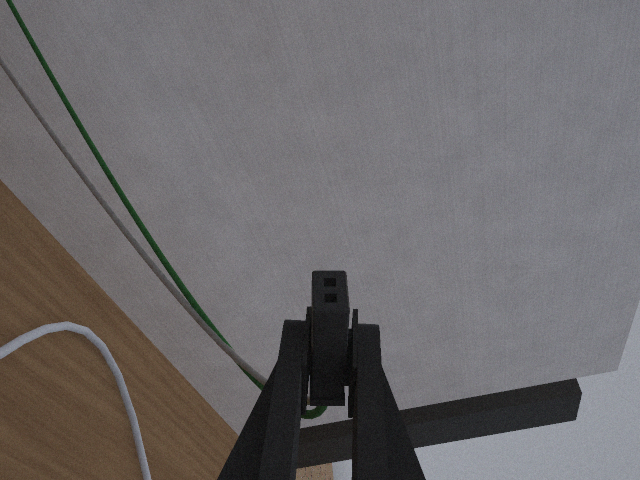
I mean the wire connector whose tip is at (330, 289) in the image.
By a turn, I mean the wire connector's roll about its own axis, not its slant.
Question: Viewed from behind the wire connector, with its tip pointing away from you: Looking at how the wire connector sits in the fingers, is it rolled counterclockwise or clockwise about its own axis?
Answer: clockwise

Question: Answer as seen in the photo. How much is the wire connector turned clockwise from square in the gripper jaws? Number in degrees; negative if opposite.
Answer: -5
